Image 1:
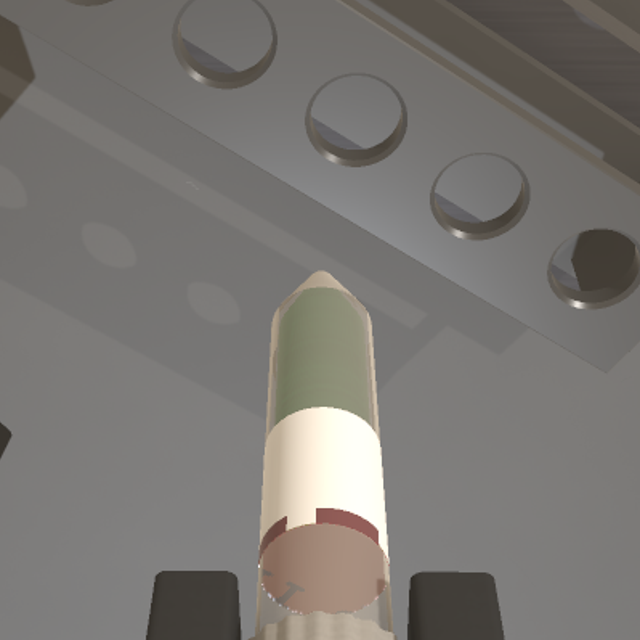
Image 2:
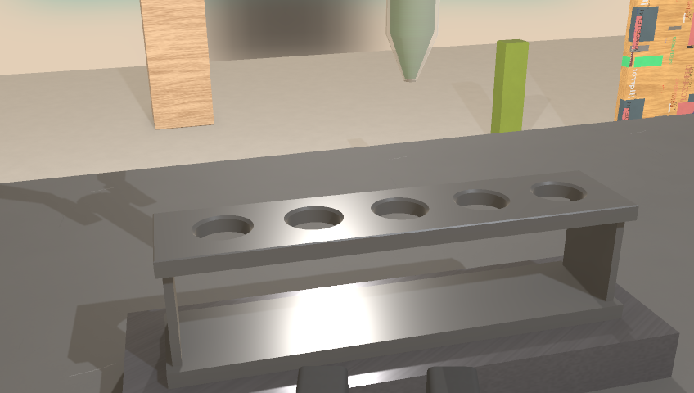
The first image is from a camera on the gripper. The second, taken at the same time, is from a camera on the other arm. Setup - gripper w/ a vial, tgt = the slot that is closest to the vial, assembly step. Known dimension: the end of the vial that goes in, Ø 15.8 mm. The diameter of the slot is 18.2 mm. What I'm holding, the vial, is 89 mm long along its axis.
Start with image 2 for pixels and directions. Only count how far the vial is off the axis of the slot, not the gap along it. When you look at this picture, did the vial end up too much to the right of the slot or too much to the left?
right

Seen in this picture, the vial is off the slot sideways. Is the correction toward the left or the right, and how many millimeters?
Toward the left, 2.3 mm

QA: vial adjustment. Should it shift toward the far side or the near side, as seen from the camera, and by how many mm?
Far side, 9.6 mm

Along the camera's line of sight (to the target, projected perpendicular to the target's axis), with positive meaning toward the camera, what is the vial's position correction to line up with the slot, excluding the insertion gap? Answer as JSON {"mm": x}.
{"mm": -9.6}
